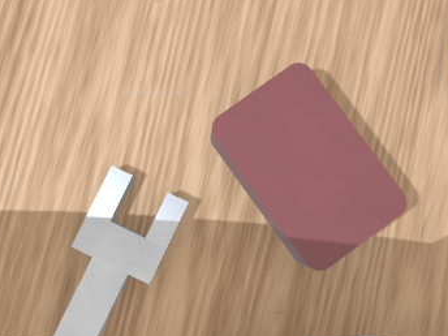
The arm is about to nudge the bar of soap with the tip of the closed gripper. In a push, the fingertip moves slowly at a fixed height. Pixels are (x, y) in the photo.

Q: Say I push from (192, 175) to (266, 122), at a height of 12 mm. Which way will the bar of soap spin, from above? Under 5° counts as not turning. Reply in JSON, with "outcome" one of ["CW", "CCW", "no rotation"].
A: {"outcome": "CW"}
